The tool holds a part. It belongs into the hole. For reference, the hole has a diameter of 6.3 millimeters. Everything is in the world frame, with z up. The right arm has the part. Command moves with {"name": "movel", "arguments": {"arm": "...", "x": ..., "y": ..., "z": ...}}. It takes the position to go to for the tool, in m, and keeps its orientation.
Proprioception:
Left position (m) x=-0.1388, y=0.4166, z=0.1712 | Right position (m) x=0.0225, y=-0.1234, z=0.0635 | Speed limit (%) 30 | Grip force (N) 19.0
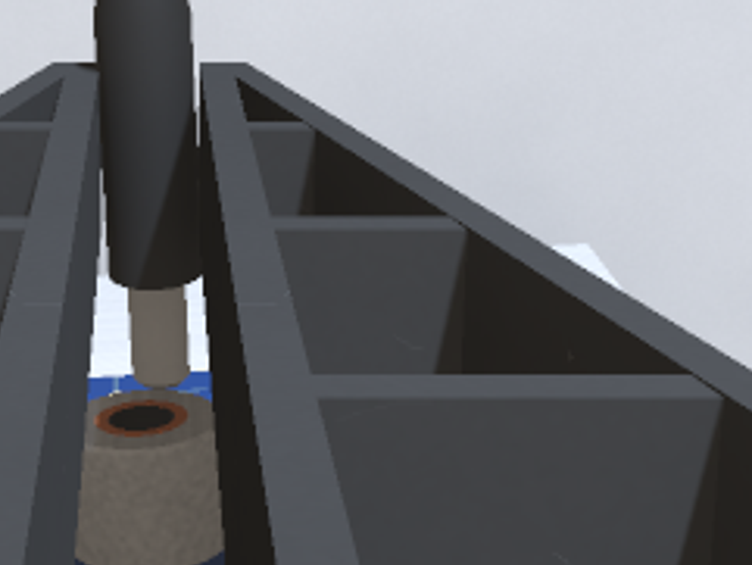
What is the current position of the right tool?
x=0.0225, y=-0.1234, z=0.0635
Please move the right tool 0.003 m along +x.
{"name": "movel", "arguments": {"arm": "right", "x": 0.0255, "y": -0.1234, "z": 0.0635}}
